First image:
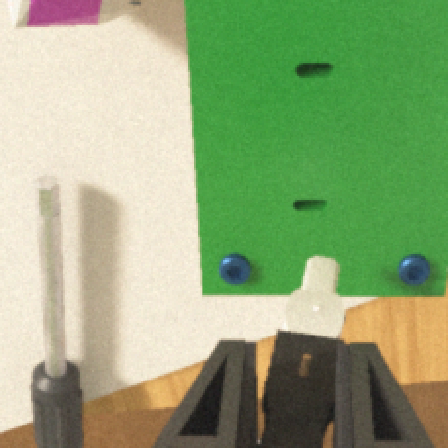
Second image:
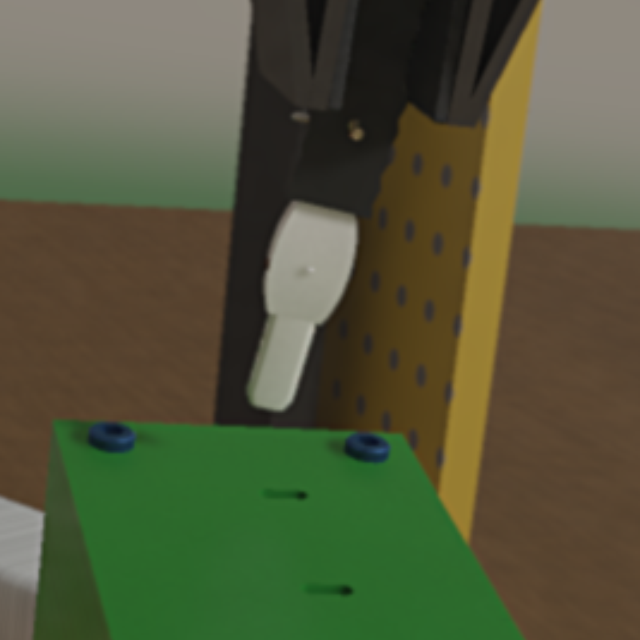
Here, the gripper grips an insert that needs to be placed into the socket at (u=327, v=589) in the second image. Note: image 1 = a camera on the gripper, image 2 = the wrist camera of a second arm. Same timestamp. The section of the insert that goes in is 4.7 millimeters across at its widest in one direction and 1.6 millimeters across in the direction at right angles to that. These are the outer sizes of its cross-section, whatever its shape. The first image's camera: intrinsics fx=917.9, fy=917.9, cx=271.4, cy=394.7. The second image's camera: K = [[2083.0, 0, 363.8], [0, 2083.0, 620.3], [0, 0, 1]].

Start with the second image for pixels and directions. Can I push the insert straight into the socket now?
Not yet. Tilt the insert's back end 8° to the left, pivoting on its tip. Roll it 6° anticlockwise, as seen from its back end. Shift the insert 8.7 mm to the right and 23.5 mm toward the viewer. Then push it straight in.

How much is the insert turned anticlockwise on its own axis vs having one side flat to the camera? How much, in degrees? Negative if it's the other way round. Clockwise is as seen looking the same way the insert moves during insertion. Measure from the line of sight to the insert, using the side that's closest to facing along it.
12

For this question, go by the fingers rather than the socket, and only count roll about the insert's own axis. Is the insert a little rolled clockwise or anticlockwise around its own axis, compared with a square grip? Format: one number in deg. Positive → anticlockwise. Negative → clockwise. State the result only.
-6
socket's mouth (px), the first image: (315, 70)
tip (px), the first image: (324, 261)
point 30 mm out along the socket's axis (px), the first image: (323, 173)
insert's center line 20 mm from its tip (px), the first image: (311, 334)
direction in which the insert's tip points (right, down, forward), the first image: [0.13, -0.59, 0.80]
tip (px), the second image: (266, 405)
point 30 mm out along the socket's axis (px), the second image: (377, 289)
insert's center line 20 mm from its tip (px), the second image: (320, 226)
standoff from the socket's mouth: 7.7 mm
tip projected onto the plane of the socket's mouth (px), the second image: (256, 472)
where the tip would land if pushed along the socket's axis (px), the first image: (322, 234)

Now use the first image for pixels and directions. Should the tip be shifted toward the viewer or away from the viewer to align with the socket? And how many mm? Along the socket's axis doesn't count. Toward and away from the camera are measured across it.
25.0 mm toward

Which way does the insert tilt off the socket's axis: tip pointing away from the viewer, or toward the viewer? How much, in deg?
5° away
